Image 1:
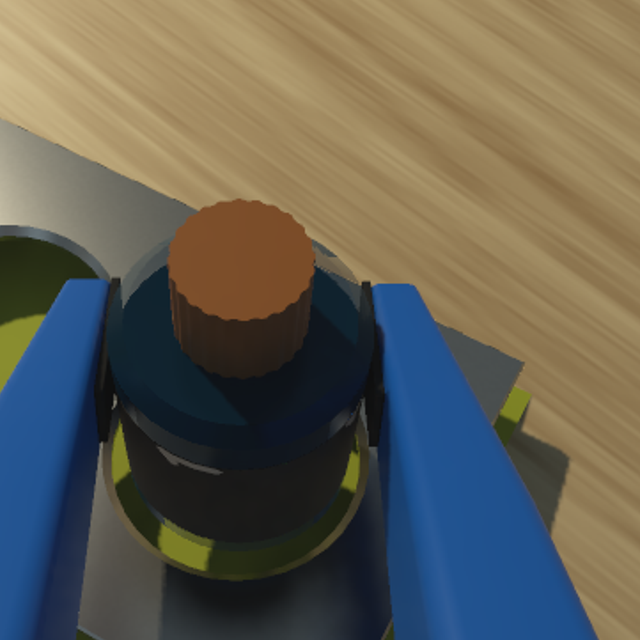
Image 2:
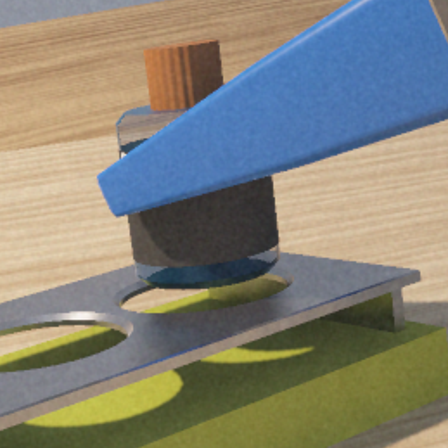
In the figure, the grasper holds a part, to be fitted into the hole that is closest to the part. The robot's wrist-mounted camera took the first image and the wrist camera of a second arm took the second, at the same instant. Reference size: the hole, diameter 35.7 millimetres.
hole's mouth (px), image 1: (235,451)
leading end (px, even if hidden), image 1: (238,452)
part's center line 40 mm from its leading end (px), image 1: (240,297)
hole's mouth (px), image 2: (202,287)
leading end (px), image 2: (208,273)
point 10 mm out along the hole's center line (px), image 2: (196,241)
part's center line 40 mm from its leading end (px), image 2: (185,82)
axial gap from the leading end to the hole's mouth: 3.0 mm
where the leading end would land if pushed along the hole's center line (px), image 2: (210,287)
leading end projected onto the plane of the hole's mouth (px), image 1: (238,461)

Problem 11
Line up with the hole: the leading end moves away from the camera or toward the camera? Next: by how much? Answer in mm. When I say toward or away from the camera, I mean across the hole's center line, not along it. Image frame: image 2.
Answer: away, 0.3 mm

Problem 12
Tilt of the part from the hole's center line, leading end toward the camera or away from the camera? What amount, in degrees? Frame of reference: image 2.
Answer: 0°
